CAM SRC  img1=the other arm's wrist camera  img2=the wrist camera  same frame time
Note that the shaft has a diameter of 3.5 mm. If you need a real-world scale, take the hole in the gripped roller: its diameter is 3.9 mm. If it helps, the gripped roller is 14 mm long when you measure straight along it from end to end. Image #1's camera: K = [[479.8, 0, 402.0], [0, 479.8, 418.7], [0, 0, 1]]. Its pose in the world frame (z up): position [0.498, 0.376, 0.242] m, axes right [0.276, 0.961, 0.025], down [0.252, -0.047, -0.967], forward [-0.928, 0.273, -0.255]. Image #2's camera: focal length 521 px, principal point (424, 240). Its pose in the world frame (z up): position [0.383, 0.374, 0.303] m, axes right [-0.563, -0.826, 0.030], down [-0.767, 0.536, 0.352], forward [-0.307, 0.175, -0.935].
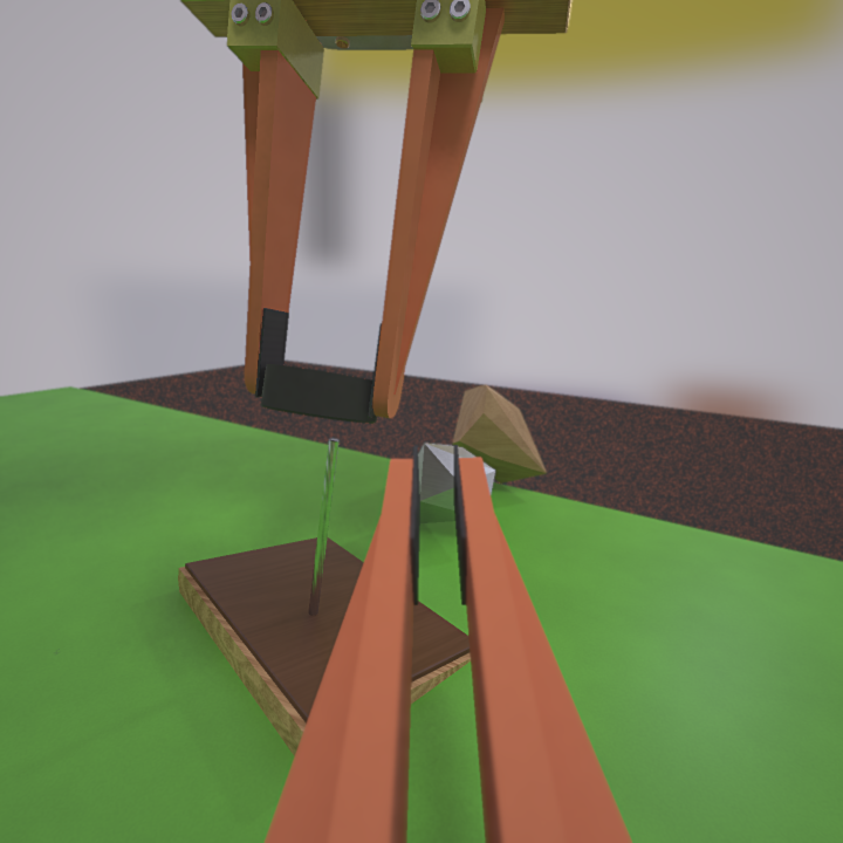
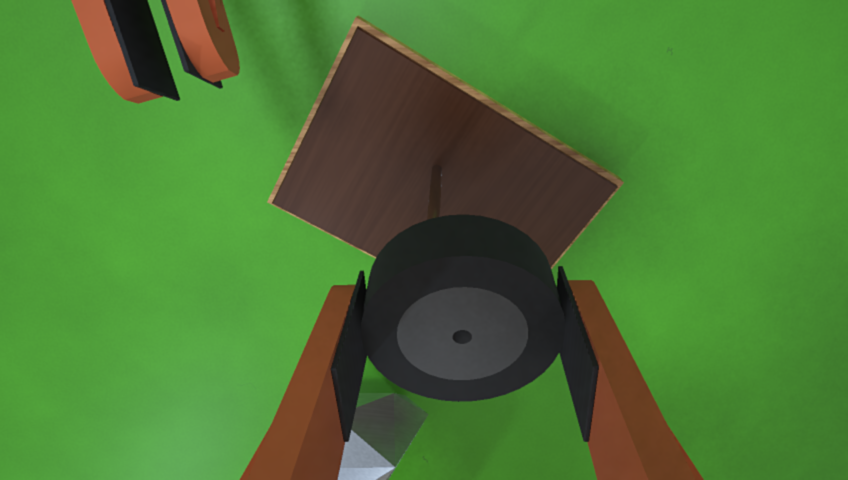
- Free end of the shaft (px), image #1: (334, 439)
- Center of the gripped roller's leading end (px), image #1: (319, 414)
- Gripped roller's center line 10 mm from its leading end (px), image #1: (323, 386)
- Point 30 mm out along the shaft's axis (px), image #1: (344, 352)
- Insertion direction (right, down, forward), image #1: [-0.14, 0.98, 0.15]
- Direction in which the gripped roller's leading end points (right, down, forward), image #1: [-0.15, 0.99, 0.03]
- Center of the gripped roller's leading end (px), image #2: (459, 289)
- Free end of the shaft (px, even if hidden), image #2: (429, 268)
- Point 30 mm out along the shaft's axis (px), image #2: (423, 354)
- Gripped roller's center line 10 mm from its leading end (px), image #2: (461, 321)
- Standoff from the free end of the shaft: 7.4 mm
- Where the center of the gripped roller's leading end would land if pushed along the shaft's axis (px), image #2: (459, 271)
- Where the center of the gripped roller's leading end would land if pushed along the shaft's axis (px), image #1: (317, 435)

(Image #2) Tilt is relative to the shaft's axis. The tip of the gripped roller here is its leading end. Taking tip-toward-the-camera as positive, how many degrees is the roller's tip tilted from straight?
7 degrees

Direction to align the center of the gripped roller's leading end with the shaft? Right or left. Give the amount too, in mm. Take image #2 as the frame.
Left, 6.9 mm

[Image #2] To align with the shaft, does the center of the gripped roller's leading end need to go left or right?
Left
